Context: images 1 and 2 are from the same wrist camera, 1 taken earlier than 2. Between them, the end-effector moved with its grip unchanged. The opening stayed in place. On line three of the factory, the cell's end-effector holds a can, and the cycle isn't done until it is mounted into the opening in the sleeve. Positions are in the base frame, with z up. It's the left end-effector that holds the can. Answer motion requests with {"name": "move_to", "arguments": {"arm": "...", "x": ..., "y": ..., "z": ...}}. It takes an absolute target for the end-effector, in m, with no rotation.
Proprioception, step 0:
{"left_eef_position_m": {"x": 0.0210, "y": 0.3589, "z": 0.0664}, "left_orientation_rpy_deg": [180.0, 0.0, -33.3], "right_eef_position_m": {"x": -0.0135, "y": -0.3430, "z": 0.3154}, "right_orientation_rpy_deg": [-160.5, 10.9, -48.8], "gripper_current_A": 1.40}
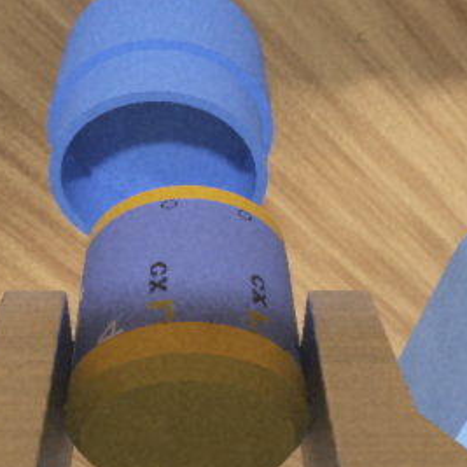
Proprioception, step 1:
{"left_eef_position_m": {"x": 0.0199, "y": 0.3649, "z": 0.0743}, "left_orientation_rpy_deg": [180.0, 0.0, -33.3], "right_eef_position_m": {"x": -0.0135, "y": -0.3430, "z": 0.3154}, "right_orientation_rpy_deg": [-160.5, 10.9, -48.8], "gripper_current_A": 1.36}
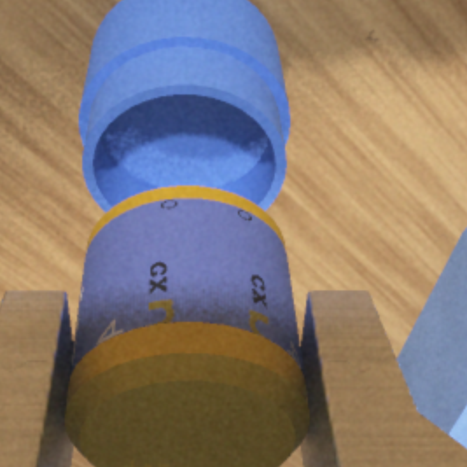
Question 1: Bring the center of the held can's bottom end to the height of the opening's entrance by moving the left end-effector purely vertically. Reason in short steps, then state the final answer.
Now at {"x": 0.0199, "y": 0.3649, "z": 0.0743}
Move by {"x": 0.0000, "y": 0.0000, "z": -0.0224}
x: 0.0199 + 0.0000 = 0.0199
y: 0.3649 + 0.0000 = 0.3649
z: 0.0743 - 0.0224 = 0.0519
=> {"name": "move_to", "arguments": {"arm": "left", "x": 0.0199, "y": 0.3649, "z": 0.0519}}
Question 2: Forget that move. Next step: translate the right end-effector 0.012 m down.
{"name": "move_to", "arguments": {"arm": "right", "x": -0.0135, "y": -0.3430, "z": 0.3034}}
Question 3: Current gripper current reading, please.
1.36 A
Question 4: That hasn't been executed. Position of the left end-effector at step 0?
{"x": 0.0210, "y": 0.3589, "z": 0.0664}
